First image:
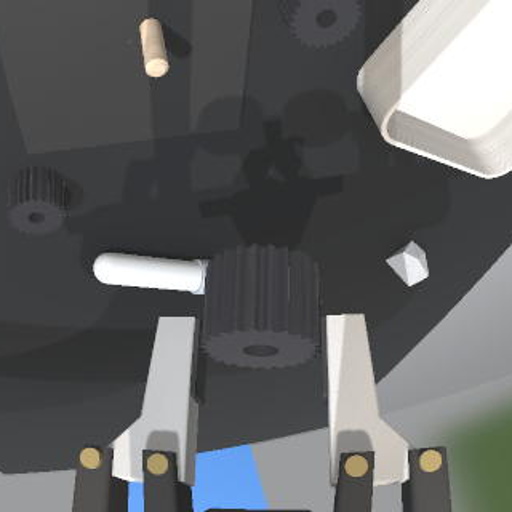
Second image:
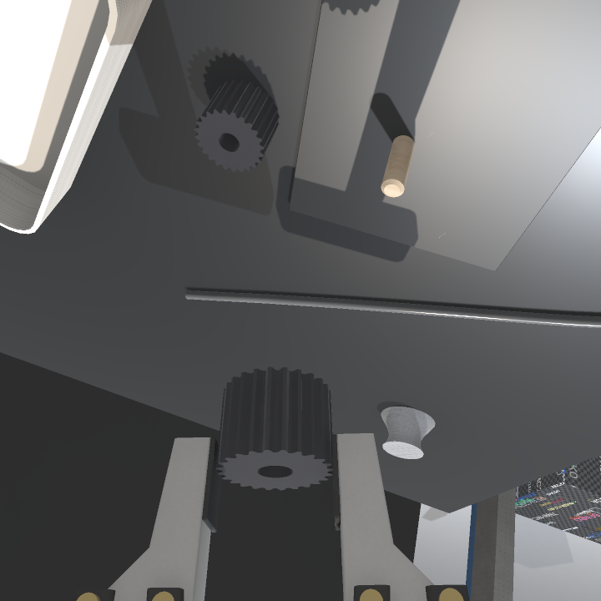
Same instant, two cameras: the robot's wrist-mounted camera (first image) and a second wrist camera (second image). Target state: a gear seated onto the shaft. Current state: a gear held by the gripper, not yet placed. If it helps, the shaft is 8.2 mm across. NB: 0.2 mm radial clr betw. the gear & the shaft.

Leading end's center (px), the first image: (262, 272)
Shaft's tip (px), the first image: (157, 70)
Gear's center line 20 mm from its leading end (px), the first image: (260, 348)
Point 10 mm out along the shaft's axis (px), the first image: (160, 88)
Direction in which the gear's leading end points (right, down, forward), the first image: [0.00, -0.79, 0.61]
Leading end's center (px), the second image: (277, 393)
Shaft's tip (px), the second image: (392, 190)
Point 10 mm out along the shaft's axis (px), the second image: (387, 209)
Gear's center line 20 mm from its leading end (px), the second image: (275, 469)
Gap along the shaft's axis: 85.2 mm
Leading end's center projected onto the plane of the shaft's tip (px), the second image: (346, 183)
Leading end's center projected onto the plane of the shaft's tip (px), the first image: (202, 59)
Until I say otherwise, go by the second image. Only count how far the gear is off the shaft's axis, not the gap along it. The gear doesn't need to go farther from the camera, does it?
No, it doesn't.
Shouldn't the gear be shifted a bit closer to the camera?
Yes
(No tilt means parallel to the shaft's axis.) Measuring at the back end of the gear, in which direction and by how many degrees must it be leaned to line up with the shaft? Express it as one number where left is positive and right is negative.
+15.4°
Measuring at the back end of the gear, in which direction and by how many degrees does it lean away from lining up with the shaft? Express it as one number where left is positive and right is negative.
-15.4°
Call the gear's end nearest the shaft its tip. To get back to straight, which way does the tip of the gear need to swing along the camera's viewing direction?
Toward the camera
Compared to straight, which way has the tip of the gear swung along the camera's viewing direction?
Away from the camera
